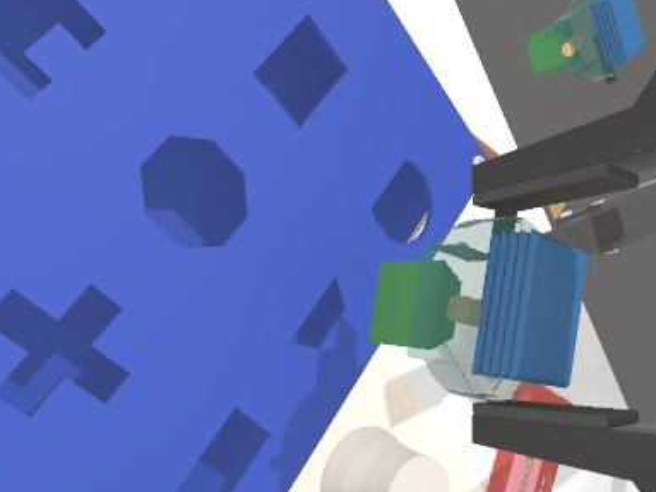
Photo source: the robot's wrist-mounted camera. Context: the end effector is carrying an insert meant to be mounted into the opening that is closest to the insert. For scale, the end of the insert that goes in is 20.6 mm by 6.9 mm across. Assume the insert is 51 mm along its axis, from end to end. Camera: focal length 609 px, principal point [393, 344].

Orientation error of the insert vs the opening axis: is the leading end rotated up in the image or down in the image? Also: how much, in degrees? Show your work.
Leading end at [384, 304]
50 mm back along its center line: [551, 312]
If it were straight, that would be at [550, 302]
The difference has a component of 10.8 px down in the image
At about 5.13 px/mm, that's 10.8 / 5.13 = 2.1 mm
Its tail end leans asin(2.1 / 50) = 2° that way, so its leading end points up in the image
Answer: up, 2 degrees
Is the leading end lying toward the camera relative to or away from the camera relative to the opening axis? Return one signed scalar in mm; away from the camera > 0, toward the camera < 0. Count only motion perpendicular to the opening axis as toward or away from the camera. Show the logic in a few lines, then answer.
Leading end at [384, 304], opening at [323, 318]
Gap along the axis ≈ 16.1 mm
Pushed straight in, it lands at [346, 304]
Its miss has a component of 23.5 px away from the camera
Scale that way ≈ 2.99 px/mm
Offset = 23.5 / 2.99 = 7.9 mm
Answer: +7.9
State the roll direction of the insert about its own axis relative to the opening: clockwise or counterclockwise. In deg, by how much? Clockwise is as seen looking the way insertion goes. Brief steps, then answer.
Across its leading end, its midline runs from [378, 340] to [389, 268]
Matched to the opening, that would run from [365, 332] to [402, 277]
So it's rolled about 30° counterclockwise
Answer: counterclockwise, 30 degrees
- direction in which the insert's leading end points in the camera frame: [-0.67, -0.08, 0.74]
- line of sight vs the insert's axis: 41 degrees
